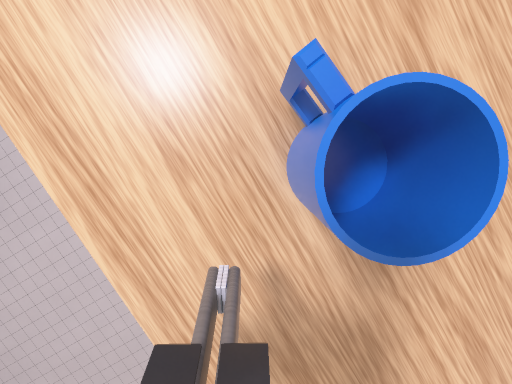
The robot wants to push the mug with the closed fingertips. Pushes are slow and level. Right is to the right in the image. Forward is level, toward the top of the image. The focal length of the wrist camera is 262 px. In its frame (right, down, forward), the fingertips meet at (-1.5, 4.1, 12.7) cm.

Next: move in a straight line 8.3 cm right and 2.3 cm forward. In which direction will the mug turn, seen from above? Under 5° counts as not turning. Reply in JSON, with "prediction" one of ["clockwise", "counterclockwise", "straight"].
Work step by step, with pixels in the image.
The push goes from (225, 277) to (400, 230).
In the image, it goes mostly right.
The center of mass is at (352, 159). Projected to the push's height, it's at (377, 160).
The push's line passes below the center of mass.
Pushing right, below the center of mass, turns it counterclockwise.
Answer: {"prediction": "counterclockwise"}

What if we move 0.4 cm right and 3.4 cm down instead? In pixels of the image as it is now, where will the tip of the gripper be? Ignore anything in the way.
(238, 251)

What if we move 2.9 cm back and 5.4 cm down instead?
(234, 281)

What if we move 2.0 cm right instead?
(266, 277)
